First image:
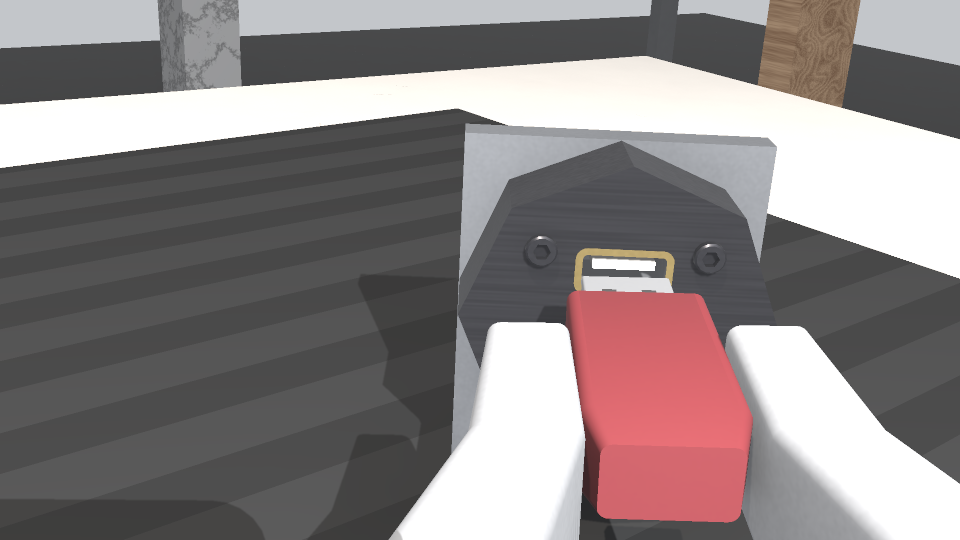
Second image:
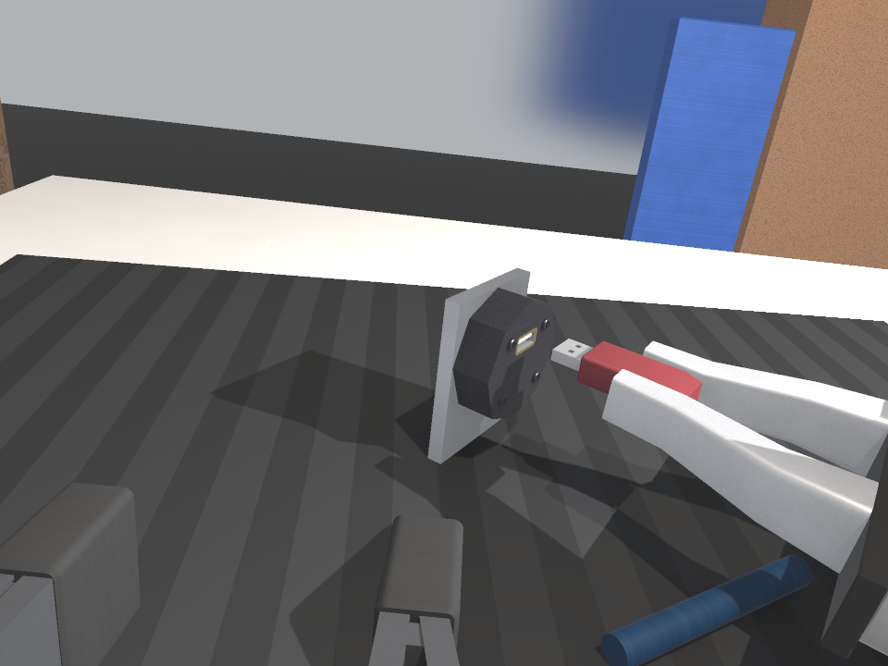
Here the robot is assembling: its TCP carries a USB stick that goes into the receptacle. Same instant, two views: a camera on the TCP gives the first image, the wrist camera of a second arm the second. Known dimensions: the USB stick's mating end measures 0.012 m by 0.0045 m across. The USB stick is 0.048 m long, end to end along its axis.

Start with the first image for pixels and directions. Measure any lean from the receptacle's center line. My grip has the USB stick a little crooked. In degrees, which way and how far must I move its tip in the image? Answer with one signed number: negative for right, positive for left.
2°
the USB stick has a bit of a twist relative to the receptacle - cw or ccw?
ccw
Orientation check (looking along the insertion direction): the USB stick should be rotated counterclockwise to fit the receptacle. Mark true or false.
False
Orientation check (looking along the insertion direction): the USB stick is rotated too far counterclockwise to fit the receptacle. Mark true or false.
True
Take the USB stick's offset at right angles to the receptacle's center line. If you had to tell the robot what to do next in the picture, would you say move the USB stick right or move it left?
I'd say move it right.
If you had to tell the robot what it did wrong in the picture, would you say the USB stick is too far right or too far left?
I'd say it's too far left.
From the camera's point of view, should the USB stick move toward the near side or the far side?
Toward the far side.
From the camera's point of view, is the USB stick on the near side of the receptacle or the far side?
The near side.
